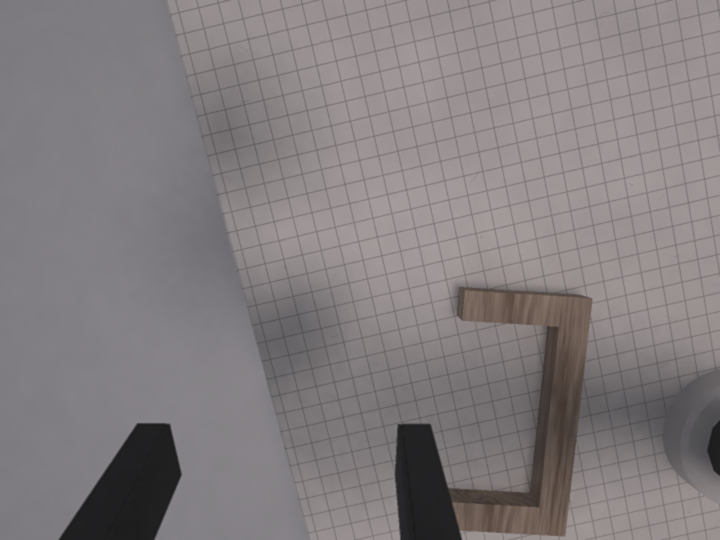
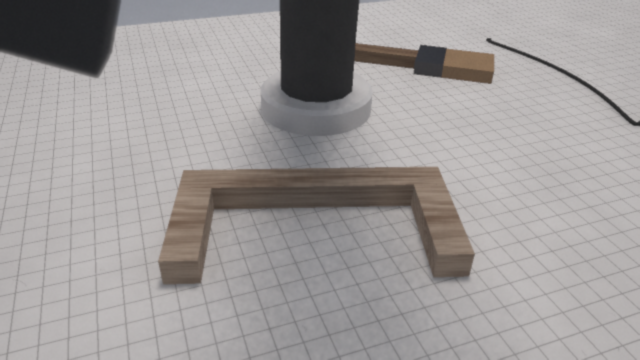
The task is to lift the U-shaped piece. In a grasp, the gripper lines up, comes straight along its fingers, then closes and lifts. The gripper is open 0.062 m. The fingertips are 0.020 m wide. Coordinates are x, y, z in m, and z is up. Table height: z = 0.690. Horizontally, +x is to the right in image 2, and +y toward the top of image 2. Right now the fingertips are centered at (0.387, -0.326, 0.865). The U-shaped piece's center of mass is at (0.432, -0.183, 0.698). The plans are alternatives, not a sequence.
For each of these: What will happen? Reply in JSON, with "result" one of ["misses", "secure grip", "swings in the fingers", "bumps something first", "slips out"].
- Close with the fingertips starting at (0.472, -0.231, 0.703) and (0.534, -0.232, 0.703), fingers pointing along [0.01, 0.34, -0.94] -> {"result": "secure grip"}
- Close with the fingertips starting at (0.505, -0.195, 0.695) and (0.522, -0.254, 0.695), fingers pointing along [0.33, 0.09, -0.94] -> {"result": "bumps something first"}
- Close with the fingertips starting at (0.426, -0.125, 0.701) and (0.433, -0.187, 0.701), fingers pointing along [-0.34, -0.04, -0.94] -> {"result": "secure grip"}
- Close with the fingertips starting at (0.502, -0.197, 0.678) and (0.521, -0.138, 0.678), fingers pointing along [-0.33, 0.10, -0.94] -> {"result": "bumps something first"}
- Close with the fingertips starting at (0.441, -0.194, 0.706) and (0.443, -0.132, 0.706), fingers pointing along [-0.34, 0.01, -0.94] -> {"result": "secure grip"}
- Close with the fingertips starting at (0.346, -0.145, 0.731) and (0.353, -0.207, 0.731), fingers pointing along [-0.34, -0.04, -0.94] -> {"result": "misses"}
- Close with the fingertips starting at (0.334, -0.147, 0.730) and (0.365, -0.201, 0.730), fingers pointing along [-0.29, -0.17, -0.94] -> {"result": "misses"}
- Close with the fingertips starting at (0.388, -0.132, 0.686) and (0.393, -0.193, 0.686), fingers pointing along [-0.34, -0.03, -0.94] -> {"result": "bumps something first"}
